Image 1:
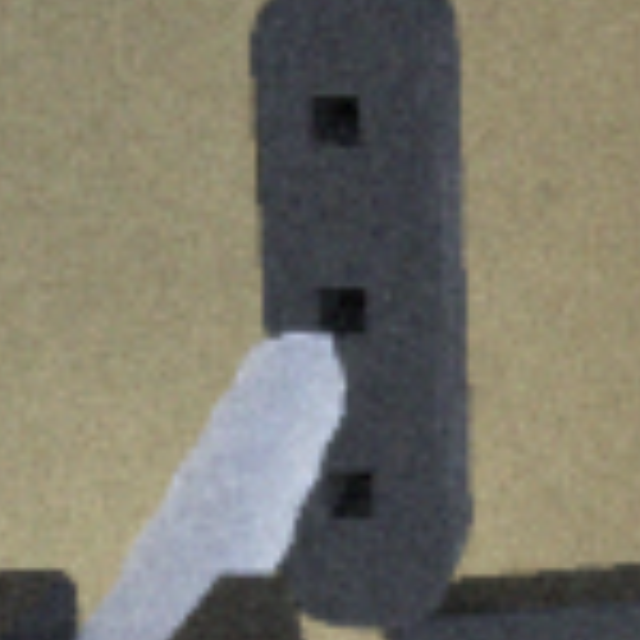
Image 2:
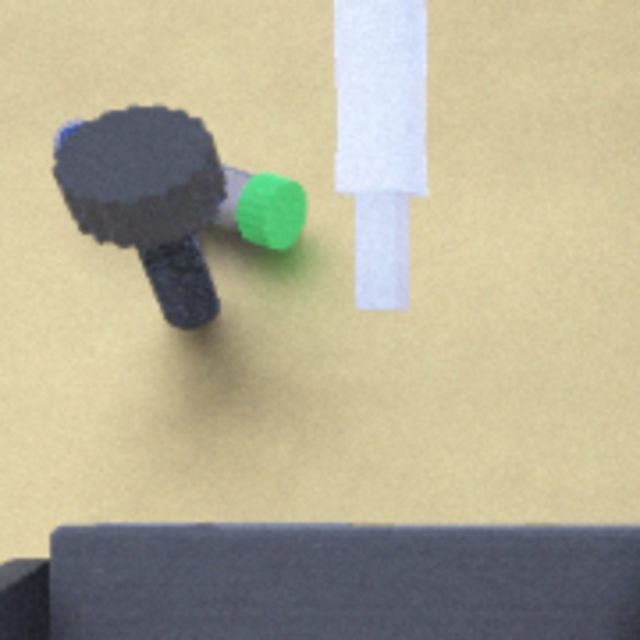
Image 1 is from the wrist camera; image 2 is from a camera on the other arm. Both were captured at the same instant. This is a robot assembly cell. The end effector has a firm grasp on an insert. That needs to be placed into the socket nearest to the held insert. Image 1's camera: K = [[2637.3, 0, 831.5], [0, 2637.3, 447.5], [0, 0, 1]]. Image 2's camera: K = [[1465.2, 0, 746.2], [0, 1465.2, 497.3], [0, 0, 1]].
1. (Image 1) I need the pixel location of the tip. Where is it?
[308, 357]
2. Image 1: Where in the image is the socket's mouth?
[342, 311]
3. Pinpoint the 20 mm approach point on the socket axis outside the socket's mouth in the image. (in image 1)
[300, 365]
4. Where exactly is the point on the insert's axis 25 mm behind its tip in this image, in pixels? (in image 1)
[269, 435]
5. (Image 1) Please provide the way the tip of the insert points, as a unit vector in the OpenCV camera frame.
[-0.07, -0.27, 0.96]
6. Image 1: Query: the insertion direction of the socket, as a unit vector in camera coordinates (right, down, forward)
[0.01, -0.29, 0.96]
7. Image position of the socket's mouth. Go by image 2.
[372, 525]
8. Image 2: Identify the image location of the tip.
[382, 309]
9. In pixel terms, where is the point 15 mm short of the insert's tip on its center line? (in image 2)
[381, 164]
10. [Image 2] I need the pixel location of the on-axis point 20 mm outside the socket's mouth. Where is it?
[372, 336]
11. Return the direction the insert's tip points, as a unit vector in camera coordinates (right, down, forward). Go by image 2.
[-0.01, 1.00, 0.08]
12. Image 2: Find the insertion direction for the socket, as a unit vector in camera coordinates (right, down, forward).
[0.00, 1.00, 0.01]
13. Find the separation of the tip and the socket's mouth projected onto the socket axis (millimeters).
23
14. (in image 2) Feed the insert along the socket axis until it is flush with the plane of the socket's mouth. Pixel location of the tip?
[382, 525]
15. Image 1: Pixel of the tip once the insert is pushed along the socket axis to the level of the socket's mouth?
[355, 296]
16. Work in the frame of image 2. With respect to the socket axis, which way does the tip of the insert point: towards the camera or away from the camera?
away
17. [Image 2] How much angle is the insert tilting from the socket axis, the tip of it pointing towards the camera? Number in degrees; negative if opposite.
-4
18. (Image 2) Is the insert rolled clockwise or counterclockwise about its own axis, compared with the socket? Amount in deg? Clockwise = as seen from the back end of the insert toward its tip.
Unclear from this view: probably between 21° clockwise and 14° counterclockwise. A closer look or another angle would help.
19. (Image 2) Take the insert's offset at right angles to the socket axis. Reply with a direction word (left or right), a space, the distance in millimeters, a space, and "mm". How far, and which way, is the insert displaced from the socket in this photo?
right 1 mm
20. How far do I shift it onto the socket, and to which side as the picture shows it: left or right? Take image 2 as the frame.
1 mm to the left
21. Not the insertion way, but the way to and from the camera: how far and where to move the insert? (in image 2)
2 mm farther from the camera
